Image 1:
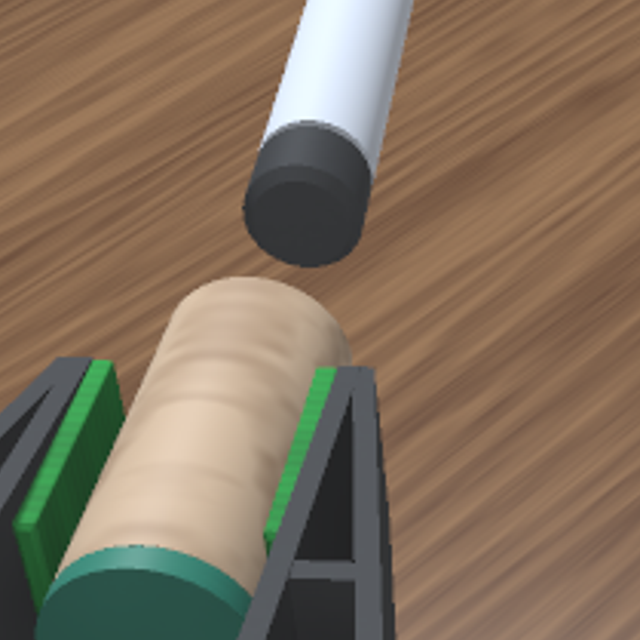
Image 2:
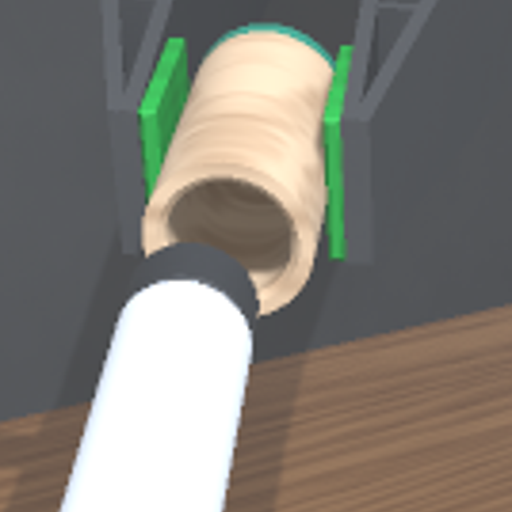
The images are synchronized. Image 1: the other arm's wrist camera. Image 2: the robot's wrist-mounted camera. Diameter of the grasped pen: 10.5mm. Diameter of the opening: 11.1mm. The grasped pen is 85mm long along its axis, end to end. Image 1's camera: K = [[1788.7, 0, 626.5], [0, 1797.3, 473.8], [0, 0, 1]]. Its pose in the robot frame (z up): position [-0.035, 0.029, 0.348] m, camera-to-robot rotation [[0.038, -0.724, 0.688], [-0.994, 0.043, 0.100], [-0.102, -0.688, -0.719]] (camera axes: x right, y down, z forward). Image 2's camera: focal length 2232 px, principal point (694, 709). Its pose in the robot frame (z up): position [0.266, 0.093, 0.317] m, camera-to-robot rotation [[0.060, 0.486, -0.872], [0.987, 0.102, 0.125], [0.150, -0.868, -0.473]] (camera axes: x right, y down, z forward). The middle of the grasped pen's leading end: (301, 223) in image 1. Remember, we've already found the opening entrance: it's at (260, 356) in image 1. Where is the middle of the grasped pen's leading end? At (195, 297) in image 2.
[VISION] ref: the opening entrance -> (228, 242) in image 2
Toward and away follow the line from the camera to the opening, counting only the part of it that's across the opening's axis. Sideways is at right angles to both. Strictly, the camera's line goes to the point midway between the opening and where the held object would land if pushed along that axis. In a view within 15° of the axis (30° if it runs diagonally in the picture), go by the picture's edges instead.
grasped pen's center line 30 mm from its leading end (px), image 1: (346, 57)
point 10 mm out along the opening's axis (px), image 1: (284, 288)
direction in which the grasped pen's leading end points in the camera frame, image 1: [-0.01, 0.65, -0.76]
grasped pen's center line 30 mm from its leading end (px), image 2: (152, 472)
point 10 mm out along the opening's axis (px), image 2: (213, 292)
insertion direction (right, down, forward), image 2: [-0.04, -0.60, 0.80]
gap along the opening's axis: 16.3 mm
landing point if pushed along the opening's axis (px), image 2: (221, 214)
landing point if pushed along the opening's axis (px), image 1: (261, 329)

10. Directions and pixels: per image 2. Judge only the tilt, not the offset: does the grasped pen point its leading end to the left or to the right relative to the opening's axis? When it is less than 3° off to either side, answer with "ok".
ok

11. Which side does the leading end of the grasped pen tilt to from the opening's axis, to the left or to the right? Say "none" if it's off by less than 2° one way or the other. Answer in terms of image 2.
none

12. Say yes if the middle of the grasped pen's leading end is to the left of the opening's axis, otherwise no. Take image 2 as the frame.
yes

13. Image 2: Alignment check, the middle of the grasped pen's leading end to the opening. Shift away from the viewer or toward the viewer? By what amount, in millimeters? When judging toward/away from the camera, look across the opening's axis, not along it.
away, 2.3 mm

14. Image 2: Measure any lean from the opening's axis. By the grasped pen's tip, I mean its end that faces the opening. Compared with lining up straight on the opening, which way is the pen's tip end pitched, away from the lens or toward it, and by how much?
Away from the lens, 3°

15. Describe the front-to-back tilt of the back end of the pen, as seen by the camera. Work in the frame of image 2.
Leaning toward the camera
